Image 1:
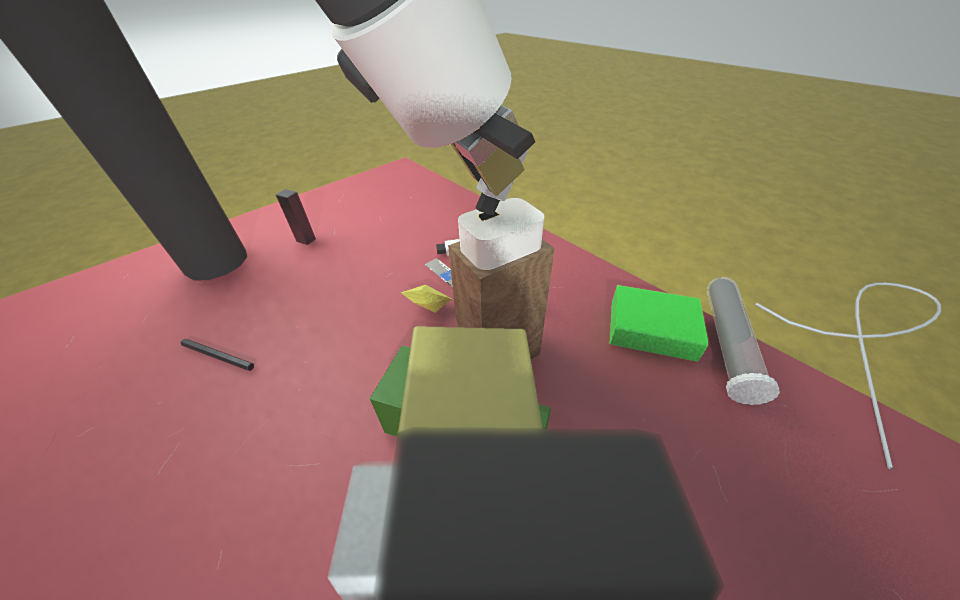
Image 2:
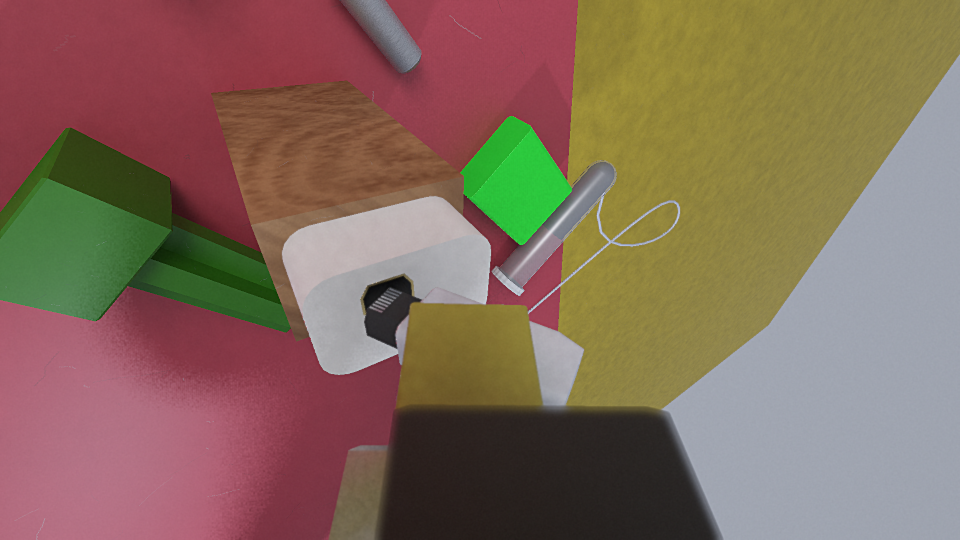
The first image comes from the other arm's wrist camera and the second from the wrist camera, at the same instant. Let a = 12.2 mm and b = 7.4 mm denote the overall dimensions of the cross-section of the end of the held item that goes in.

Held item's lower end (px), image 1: (483, 211)
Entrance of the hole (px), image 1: (487, 215)
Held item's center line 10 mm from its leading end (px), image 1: (489, 196)
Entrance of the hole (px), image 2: (388, 292)
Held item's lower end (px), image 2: (380, 308)
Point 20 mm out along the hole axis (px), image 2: (421, 347)
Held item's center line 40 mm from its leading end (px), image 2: (534, 372)
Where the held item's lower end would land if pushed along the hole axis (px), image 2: (374, 298)
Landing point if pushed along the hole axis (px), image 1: (483, 216)
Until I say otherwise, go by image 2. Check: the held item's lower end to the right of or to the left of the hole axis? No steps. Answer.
Left
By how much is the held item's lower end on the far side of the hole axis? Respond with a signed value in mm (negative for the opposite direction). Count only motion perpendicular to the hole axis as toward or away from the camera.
-0.9
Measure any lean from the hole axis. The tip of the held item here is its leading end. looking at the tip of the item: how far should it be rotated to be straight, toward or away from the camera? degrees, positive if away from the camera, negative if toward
+8°
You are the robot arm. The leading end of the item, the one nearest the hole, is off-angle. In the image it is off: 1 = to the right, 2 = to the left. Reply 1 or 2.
2
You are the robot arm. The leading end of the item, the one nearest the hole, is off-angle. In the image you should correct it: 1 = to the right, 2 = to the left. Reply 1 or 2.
1
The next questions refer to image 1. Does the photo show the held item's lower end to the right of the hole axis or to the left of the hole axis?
Left
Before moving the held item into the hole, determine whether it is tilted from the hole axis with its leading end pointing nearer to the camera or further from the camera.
Nearer
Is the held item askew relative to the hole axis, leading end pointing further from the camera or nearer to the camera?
Nearer
